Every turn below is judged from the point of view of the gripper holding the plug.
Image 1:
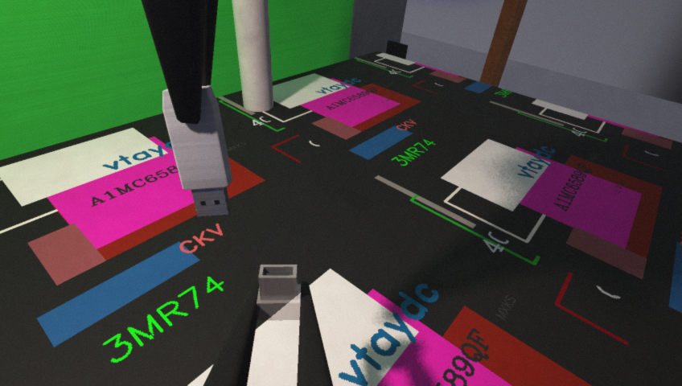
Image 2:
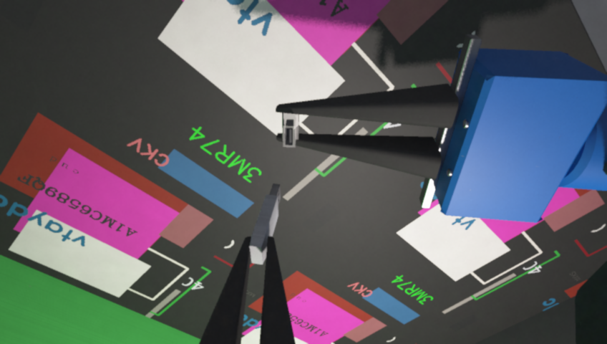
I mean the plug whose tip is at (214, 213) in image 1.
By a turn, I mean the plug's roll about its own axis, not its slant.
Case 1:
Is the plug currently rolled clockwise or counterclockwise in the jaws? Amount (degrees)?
counterclockwise, 0.7°
